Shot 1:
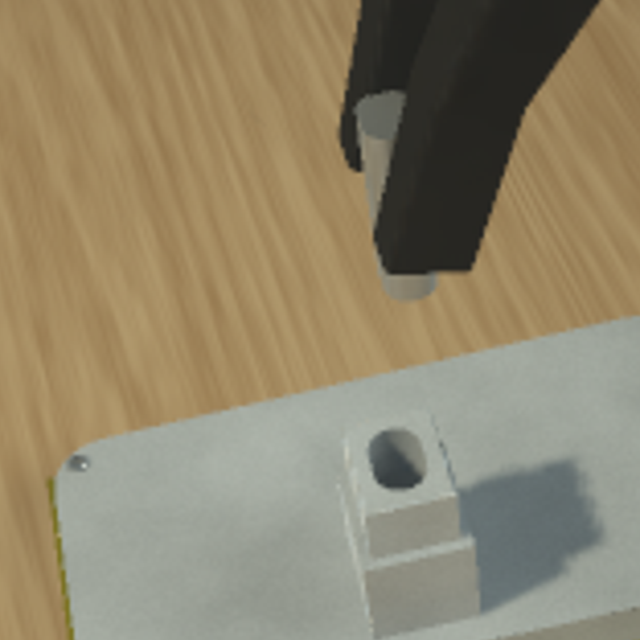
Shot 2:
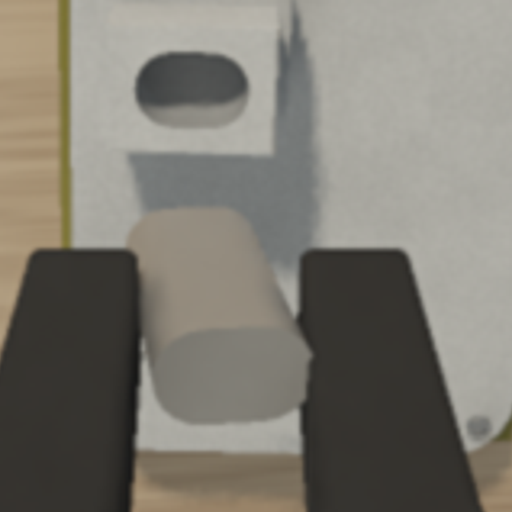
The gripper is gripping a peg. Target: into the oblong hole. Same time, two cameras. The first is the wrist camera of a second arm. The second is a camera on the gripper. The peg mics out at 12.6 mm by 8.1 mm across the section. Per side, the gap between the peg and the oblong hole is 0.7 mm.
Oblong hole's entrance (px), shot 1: (397, 459)
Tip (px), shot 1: (407, 276)
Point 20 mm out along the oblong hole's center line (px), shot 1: (386, 381)
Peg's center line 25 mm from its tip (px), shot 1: (389, 135)
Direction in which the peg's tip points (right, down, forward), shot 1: [0.16, 0.67, 0.73]
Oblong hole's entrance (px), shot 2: (192, 90)
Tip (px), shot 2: (191, 248)
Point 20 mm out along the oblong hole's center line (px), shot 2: (188, 134)
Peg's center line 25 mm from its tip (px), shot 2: (227, 357)
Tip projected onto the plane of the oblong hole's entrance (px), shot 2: (197, 133)
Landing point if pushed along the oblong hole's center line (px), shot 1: (426, 448)

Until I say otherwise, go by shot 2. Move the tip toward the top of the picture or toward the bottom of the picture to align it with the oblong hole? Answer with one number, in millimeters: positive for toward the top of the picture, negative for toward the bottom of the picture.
+5

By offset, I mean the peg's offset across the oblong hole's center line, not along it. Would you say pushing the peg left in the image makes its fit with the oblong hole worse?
No

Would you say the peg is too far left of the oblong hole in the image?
No

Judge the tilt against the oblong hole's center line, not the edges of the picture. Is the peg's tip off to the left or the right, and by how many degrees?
The left, 8°

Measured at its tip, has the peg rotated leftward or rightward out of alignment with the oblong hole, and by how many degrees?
Leftward, 8°

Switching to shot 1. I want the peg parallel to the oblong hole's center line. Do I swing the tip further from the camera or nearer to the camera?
Further
